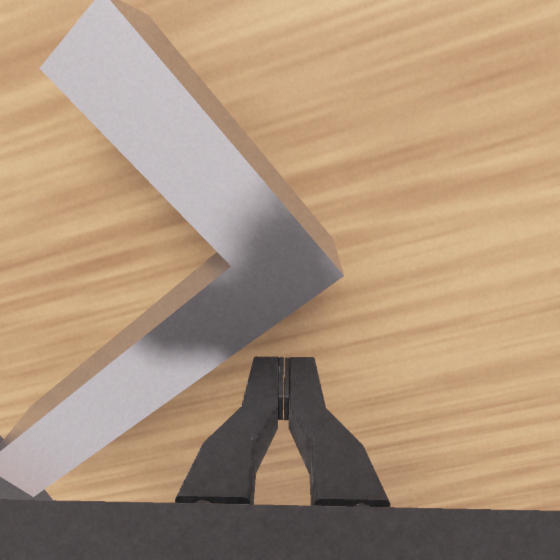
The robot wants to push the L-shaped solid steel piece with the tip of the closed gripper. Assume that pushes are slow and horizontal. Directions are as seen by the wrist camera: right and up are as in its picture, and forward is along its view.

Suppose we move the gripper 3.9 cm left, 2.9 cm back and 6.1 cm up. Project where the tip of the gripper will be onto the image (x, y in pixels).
[151, 182]

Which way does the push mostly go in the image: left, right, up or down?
up

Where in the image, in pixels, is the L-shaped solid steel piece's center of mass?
[161, 301]

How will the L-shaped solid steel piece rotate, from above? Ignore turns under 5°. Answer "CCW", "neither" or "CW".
CCW
